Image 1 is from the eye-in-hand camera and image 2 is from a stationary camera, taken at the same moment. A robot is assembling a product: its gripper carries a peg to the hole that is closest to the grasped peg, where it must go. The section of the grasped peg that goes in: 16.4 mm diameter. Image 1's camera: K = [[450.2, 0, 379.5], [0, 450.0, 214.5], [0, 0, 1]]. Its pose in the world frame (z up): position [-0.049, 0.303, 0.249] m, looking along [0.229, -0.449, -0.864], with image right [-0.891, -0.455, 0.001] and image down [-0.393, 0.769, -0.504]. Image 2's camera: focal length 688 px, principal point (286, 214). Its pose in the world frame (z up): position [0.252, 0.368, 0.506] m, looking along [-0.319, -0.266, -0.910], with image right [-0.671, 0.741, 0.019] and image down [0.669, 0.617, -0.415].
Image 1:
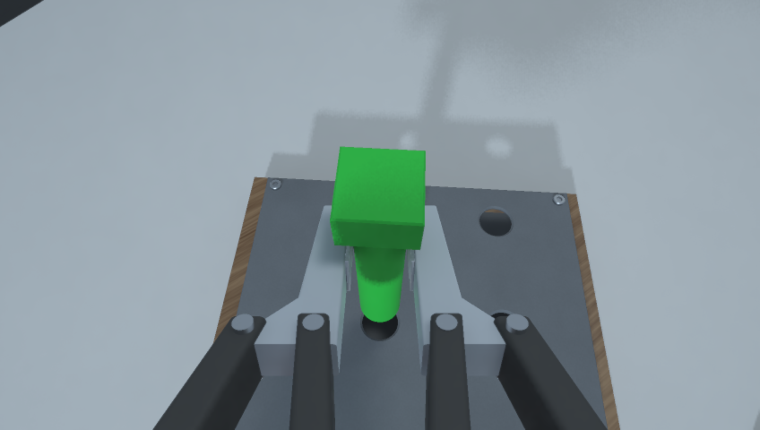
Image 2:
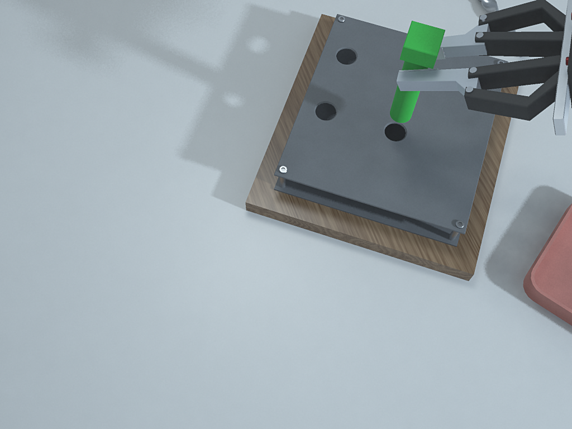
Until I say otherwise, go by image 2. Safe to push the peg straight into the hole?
Yes. It's lined up and straight, so push it straight in.
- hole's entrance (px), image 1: (380, 321)
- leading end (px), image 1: (380, 302)
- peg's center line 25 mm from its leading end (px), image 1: (380, 279)
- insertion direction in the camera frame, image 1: [0.00, 0.50, 0.86]
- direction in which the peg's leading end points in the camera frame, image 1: [0.00, 0.50, 0.86]
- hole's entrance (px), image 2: (395, 131)
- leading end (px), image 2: (400, 113)
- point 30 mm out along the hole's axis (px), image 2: (401, 110)
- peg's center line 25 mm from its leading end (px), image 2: (406, 94)
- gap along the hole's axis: 25.5 mm
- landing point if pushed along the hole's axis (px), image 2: (395, 131)
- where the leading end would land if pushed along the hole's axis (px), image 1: (379, 321)
